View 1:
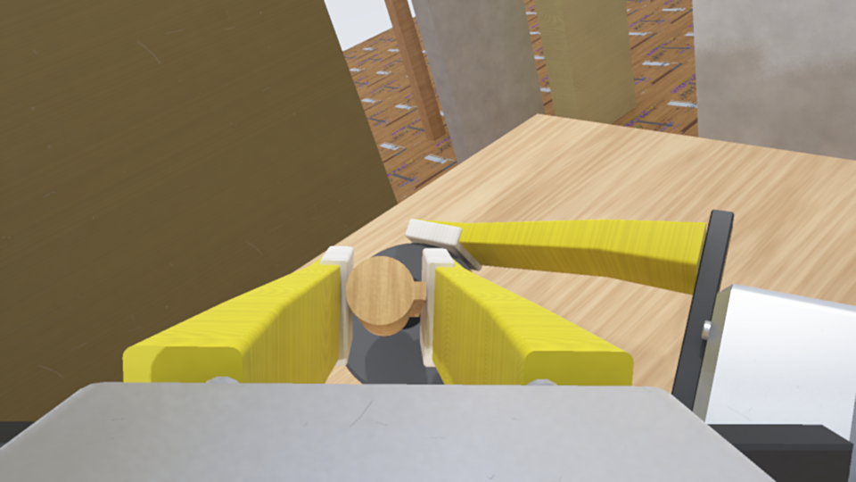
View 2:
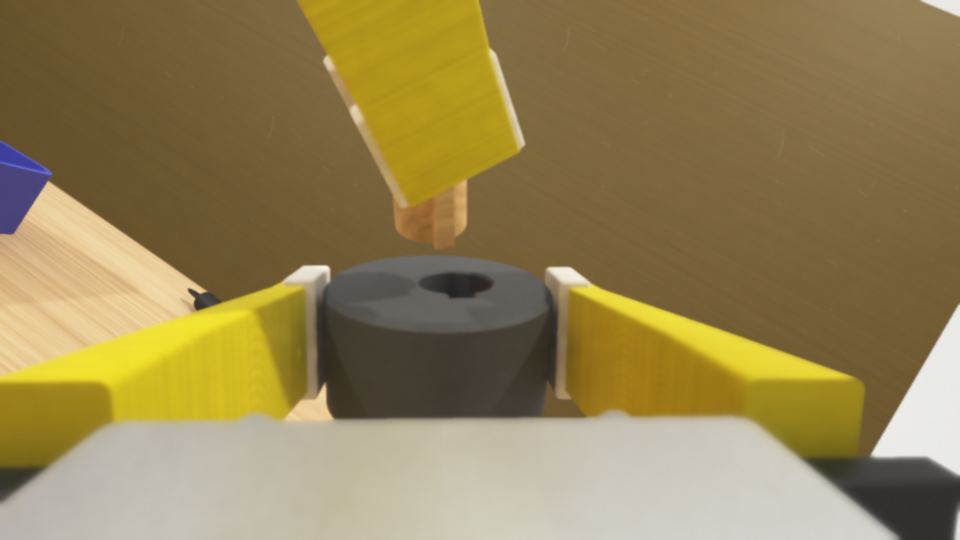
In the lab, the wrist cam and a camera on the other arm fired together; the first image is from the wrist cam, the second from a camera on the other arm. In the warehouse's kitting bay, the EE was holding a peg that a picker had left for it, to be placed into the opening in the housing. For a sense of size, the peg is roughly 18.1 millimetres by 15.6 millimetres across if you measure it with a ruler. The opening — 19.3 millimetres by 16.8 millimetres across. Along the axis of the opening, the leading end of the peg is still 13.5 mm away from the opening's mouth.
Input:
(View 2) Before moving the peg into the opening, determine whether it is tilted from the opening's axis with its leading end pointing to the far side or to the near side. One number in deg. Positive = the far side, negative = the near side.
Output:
+20.4

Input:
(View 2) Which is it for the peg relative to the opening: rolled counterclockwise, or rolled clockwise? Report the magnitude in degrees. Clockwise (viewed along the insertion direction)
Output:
11.5 degrees counterclockwise

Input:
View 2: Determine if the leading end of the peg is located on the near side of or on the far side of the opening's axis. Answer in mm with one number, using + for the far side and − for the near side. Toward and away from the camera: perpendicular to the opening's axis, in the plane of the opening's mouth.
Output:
0

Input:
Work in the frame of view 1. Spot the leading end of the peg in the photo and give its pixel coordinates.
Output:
[384, 309]

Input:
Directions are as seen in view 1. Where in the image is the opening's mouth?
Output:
[403, 303]

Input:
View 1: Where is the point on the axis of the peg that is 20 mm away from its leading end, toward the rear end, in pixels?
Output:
[382, 302]

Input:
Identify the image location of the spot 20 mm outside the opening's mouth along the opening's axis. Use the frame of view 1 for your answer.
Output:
[383, 285]

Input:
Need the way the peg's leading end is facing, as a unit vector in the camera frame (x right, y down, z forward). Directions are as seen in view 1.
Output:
[-0.05, 0.21, 0.98]

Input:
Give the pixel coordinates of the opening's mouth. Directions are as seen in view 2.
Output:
[455, 281]

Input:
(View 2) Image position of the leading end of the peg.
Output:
[430, 222]

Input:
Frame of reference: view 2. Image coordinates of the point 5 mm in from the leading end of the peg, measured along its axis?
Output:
[430, 203]

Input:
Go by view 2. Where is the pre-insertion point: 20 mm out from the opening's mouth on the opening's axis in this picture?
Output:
[457, 194]

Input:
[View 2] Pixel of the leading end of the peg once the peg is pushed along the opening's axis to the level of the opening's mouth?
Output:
[429, 281]

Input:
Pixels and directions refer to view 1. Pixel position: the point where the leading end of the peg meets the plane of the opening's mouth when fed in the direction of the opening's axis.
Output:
[398, 320]

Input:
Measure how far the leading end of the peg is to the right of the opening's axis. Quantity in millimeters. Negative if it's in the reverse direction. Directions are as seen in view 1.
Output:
-2

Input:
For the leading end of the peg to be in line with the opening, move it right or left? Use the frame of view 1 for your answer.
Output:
right

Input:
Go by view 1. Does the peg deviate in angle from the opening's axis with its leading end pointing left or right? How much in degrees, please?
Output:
18.1 degrees left

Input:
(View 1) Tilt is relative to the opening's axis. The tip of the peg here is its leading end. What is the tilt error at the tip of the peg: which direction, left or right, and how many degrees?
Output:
Left, 18.1°
